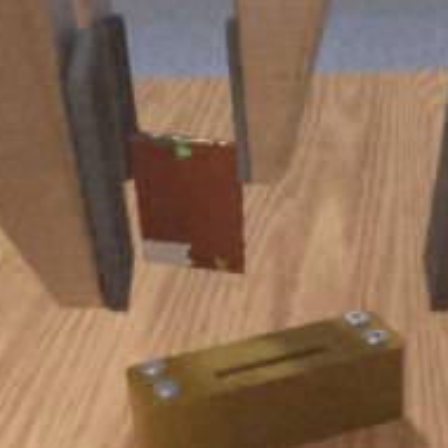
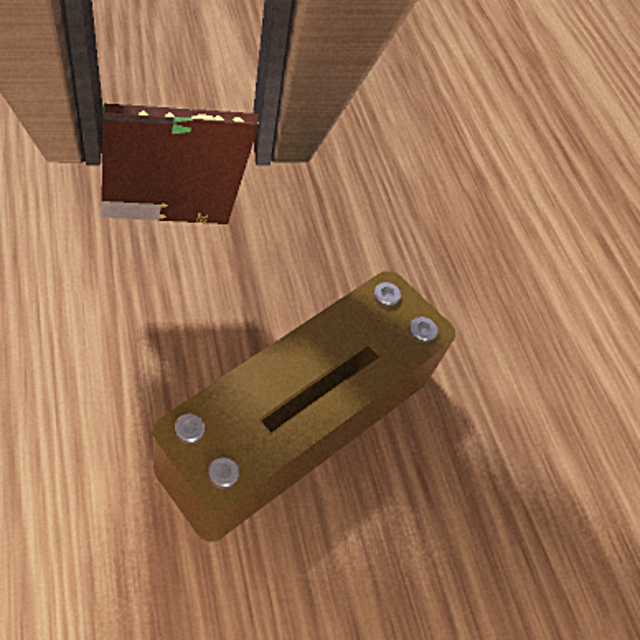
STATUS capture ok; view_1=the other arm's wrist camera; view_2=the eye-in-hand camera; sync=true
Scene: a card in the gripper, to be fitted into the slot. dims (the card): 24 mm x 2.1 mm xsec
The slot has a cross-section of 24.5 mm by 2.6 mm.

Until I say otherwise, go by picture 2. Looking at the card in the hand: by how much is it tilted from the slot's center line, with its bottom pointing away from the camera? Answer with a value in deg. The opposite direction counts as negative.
+8

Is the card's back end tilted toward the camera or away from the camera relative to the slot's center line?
Toward

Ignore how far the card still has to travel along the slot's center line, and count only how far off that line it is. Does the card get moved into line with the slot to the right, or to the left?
right

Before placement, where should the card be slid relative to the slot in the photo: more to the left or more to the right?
It should be slid more to the right.

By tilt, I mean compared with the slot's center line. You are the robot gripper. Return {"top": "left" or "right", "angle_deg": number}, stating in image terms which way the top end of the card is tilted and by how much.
{"top": "right", "angle_deg": 6}

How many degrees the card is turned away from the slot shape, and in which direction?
36° clockwise

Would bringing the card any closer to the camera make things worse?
No

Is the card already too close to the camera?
No
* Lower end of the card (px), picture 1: [194, 266]
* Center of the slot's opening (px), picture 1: [273, 360]
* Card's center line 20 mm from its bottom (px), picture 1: [188, 188]
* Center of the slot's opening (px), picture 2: [322, 386]
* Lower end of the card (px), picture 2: [165, 216]
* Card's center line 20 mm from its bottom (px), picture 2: [174, 157]
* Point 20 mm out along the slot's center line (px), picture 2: [344, 327]
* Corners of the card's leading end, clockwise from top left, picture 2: [101, 208], [227, 215], [227, 224], [101, 218]
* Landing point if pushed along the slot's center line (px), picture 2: [165, 228]
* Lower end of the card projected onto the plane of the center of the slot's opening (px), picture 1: [196, 281]
